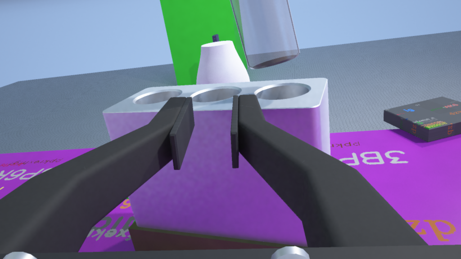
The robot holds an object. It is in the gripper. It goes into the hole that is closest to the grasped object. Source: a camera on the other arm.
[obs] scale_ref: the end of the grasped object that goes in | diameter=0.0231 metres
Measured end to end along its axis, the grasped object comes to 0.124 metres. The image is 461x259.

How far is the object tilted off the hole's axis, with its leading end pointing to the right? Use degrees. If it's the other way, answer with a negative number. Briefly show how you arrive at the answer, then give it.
Leading end at (274, 61)
20 mm back along its center line: (262, 15)
If it were straight, that would be at (269, 14)
The difference has a component of 7.2 px to the left
At about 2.41 px/mm, that's 7.2 / 2.41 = 3.0 mm
Its top leans asin(3.0 / 20) = 9° that way, so its leading end points to the right
Final answer: 9
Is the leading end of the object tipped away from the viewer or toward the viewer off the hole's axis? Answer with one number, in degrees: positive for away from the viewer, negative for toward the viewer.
-4
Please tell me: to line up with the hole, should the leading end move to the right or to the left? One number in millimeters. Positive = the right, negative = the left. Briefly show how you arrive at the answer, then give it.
Leading end at (274, 61), hole at (281, 90)
Gap along the axis ≈ 13.1 mm
Pushed straight in, it lands at (277, 90)
Its miss has a component of 4.7 px to the left
Scale that way ≈ 2.24 px/mm
Offset = 4.7 / 2.24 = 2.1 mm
Final answer: 2.1
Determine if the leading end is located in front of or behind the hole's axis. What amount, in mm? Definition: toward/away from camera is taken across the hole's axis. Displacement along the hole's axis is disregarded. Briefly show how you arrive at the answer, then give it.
Leading end at (274, 61), hole at (281, 90)
Gap along the axis ≈ 13.1 mm
Pushed straight in, it lands at (277, 90)
Its miss has a component of 0.5 px away from the viewer
Scale that way ≈ 0.61 px/mm
Offset = 0.5 / 0.61 = 0.8 mm
Final answer: behind, 0.8 mm
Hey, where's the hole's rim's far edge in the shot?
(281, 83)
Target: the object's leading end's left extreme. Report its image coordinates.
(251, 68)
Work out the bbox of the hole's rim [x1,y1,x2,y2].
[255, 83, 308, 99]
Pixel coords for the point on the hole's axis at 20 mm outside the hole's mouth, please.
(277, 45)
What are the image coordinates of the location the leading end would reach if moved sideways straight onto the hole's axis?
(279, 61)
